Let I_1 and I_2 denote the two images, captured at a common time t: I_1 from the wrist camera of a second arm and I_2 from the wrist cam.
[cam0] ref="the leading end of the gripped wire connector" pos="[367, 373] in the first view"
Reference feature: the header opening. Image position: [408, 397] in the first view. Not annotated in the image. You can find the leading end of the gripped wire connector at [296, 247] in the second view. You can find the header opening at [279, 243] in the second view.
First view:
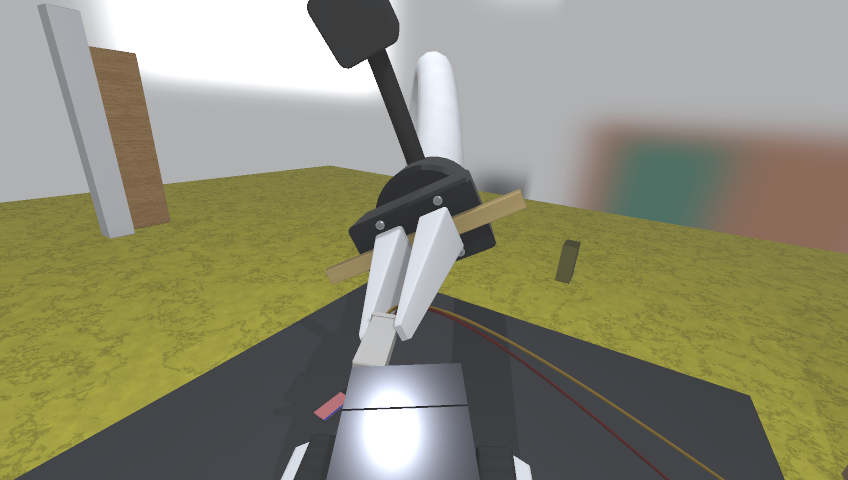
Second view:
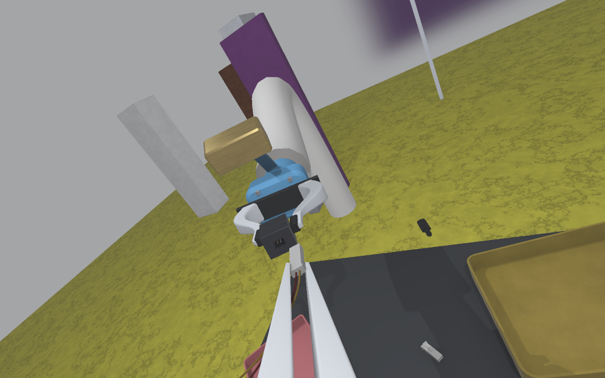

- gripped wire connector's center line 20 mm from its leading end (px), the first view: [384, 328]
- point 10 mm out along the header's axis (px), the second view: [280, 250]
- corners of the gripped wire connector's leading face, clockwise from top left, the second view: [289, 248], [299, 242], [303, 247], [293, 253]
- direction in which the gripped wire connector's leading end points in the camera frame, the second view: [-0.06, -0.42, 0.90]
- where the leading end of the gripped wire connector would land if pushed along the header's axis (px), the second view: [294, 240]
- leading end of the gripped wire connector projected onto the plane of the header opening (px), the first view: [361, 409]
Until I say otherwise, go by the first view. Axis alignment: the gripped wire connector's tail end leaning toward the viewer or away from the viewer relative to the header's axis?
away
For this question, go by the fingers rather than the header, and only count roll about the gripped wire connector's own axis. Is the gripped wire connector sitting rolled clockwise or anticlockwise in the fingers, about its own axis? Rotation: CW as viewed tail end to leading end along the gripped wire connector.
anticlockwise
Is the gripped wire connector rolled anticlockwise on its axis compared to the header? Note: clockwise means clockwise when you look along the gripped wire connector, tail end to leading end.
yes
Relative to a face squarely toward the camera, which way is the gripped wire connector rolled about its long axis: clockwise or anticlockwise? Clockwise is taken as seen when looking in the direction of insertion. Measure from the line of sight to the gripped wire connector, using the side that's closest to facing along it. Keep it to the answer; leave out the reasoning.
clockwise
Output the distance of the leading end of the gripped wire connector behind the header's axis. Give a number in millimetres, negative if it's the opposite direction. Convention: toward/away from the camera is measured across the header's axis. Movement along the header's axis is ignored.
5
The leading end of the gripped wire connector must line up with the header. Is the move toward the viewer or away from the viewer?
toward
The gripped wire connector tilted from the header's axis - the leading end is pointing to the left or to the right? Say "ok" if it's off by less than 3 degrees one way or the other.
left
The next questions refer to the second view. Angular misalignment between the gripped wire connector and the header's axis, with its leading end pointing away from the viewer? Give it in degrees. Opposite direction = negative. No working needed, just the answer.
-7
